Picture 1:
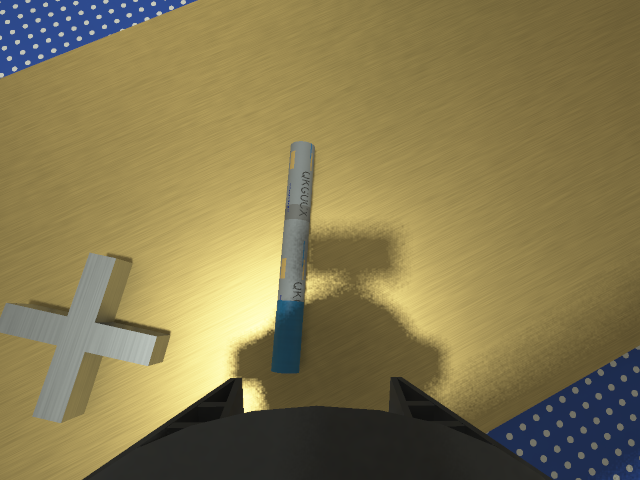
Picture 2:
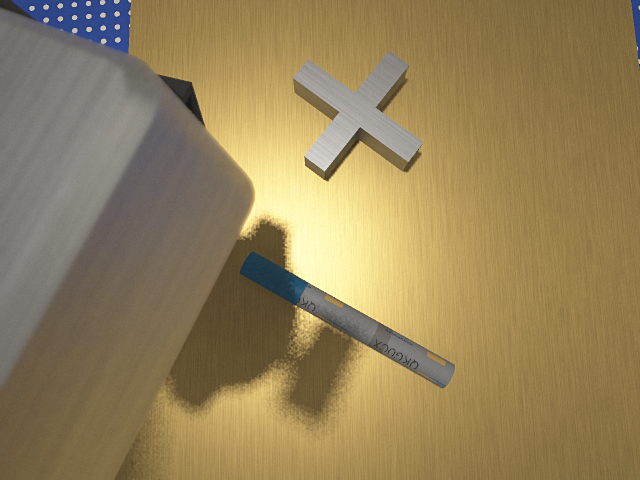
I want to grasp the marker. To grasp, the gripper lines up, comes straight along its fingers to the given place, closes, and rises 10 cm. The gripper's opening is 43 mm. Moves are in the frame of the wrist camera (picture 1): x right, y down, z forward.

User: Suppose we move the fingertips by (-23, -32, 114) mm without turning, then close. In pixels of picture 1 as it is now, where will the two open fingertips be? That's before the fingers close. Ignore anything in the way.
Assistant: (244, 264) and (316, 264)

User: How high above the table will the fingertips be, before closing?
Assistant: 11 mm

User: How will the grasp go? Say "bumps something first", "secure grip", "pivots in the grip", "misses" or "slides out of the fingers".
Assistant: secure grip

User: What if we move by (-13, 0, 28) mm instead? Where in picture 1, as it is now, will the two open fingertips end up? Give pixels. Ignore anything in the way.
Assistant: (223, 366) and (340, 365)

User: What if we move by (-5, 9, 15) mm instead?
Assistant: (238, 407) and (366, 406)

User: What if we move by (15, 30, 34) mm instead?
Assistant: (299, 437) and (410, 436)

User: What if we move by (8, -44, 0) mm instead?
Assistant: (269, 249) and (415, 249)
